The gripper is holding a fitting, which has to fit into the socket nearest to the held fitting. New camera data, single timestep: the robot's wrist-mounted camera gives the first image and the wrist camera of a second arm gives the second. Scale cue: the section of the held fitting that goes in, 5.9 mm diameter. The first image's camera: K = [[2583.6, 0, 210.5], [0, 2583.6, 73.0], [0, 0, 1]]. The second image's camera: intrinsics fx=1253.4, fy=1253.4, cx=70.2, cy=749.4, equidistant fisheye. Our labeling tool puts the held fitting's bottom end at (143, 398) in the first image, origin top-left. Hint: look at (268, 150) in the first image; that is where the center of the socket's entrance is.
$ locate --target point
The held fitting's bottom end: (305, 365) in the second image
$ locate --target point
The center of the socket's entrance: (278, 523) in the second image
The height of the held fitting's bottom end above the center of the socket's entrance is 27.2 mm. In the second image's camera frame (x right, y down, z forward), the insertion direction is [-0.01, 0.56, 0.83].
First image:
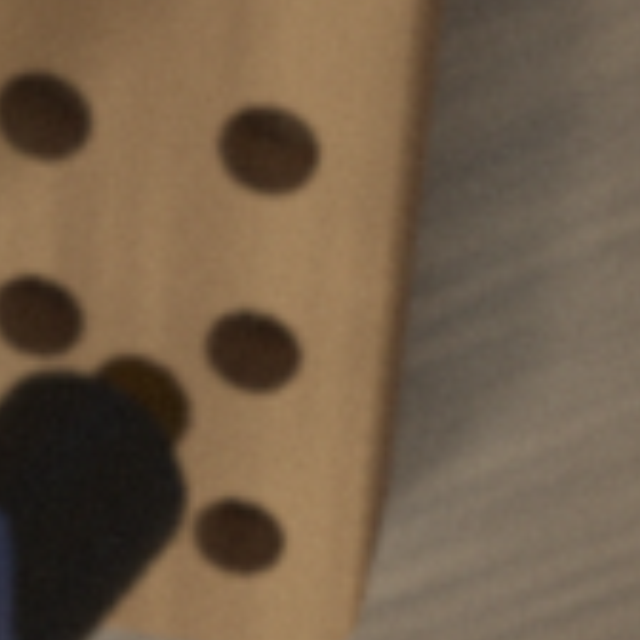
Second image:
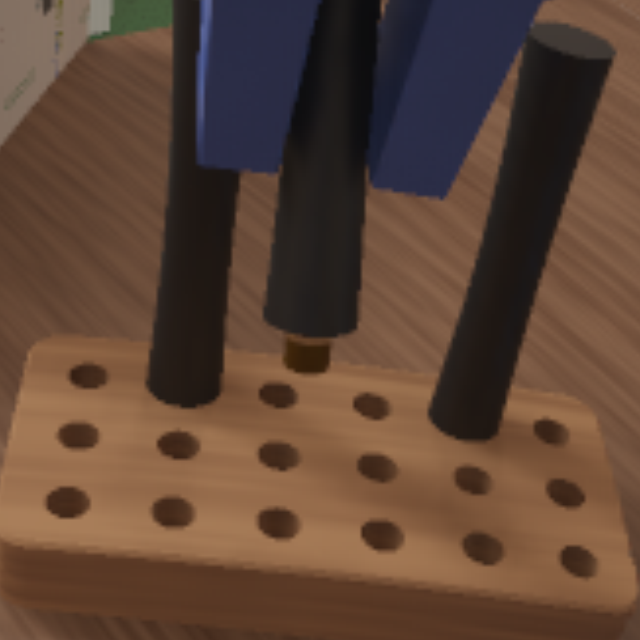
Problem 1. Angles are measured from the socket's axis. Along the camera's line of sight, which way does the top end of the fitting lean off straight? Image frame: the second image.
Away from the camera
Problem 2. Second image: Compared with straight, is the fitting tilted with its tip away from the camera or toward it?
It's tilted with its tip toward the camera.
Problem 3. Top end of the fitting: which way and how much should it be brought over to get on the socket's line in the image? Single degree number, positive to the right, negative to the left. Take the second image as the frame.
4°
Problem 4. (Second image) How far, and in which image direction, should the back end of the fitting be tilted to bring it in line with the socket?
4° to the right
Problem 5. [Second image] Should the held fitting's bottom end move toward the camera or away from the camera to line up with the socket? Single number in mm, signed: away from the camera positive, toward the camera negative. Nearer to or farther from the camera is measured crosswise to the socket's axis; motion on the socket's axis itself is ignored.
-1.7
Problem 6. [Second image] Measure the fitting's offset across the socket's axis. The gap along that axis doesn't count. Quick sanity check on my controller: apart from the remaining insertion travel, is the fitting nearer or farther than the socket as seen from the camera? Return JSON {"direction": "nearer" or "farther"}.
{"direction": "farther"}
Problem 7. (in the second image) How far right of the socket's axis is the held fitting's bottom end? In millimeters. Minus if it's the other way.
-0.4
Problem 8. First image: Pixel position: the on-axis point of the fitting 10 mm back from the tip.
(53, 508)
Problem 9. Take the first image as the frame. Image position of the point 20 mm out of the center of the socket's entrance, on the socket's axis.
(203, 326)
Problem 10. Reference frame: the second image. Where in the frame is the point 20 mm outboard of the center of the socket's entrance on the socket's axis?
(299, 416)
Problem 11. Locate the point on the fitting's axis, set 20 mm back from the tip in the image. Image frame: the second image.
(320, 217)
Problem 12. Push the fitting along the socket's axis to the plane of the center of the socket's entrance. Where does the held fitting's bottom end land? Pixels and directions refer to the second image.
(277, 514)
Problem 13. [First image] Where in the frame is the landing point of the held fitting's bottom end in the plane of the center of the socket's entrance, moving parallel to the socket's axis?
(241, 149)
